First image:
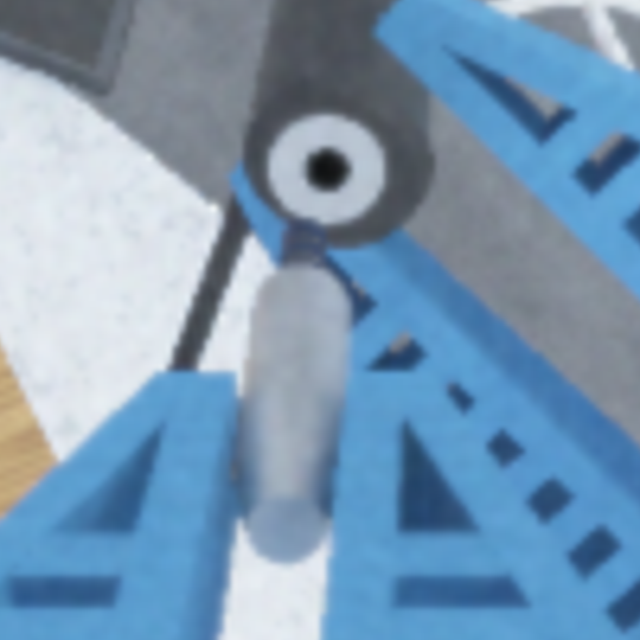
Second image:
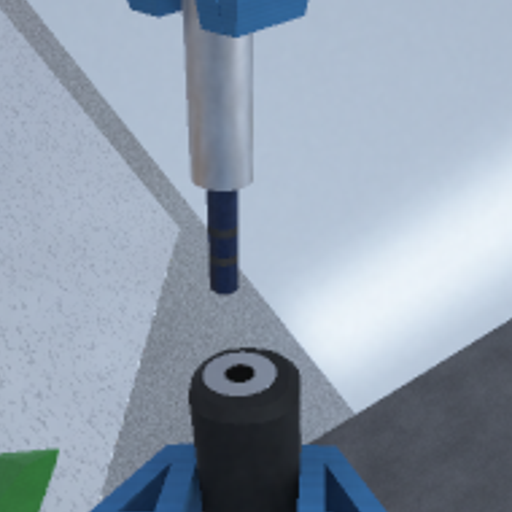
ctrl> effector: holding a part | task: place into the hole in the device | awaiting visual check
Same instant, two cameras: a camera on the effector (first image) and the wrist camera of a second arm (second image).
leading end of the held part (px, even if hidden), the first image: (305, 235)
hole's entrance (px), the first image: (326, 169)
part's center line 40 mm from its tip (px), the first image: (288, 498)
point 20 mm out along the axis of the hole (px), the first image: (317, 274)
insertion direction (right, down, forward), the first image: [-0.02, -0.39, 0.92]
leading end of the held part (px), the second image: (224, 290)
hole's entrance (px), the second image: (239, 373)
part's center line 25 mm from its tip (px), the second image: (219, 73)
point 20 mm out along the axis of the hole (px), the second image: (229, 232)
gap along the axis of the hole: 12.0 mm
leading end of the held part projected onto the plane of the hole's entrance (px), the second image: (230, 370)
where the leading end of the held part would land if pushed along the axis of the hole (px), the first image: (311, 175)
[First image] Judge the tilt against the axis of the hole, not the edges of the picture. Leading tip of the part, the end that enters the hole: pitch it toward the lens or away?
Toward the lens
